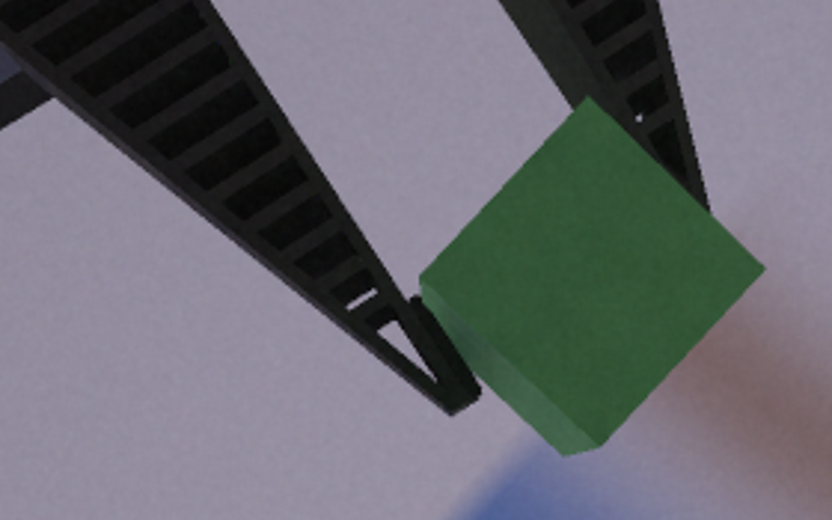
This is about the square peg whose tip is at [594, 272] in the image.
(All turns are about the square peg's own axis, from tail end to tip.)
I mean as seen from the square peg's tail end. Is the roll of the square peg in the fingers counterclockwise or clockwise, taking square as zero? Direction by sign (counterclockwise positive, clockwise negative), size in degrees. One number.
-14

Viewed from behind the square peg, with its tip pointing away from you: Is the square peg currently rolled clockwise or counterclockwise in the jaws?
Clockwise

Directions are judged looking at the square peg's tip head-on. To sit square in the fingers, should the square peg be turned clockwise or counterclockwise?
Clockwise
